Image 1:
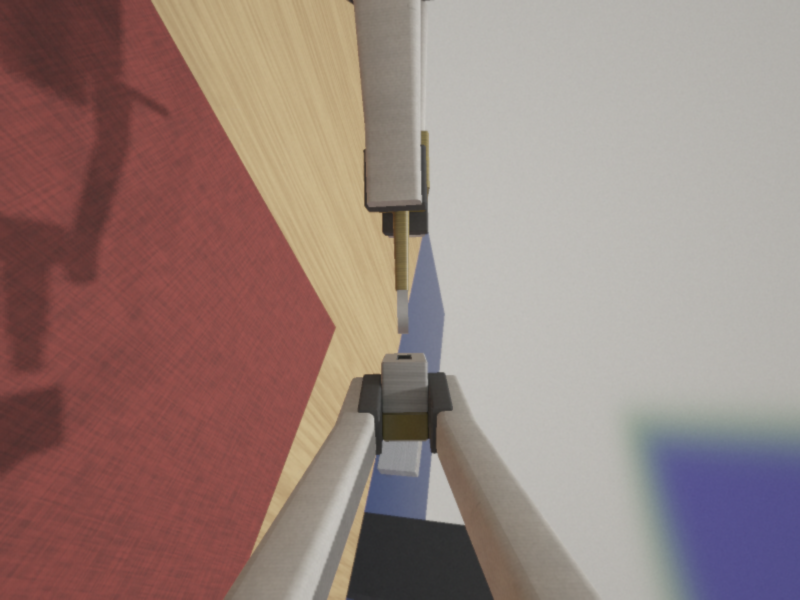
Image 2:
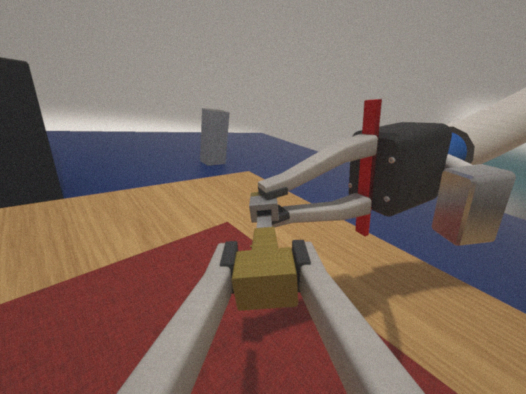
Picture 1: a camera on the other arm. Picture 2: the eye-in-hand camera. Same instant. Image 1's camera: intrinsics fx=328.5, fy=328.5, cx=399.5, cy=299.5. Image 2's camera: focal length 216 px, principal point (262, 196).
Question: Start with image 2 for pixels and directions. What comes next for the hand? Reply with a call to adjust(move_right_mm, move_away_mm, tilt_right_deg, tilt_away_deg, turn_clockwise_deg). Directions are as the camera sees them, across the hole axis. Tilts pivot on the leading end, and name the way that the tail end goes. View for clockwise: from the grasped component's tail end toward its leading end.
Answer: adjust(0.0, -0.2, 0, 0, 0)

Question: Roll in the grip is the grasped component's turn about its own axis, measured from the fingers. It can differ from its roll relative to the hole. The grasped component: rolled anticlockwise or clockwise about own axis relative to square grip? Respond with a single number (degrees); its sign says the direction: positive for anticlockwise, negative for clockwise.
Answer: 4
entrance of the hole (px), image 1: (404, 357)
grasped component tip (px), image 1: (403, 332)
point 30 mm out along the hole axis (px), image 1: (402, 266)
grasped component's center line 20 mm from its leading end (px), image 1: (402, 272)
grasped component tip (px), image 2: (264, 219)
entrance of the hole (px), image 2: (264, 213)
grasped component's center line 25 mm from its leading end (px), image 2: (264, 241)
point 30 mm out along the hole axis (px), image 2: (264, 237)
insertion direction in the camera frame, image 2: [-0.01, -0.40, 0.92]
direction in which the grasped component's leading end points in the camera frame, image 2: [-0.01, -0.40, 0.92]
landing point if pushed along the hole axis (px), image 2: (264, 213)
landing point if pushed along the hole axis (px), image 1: (403, 357)
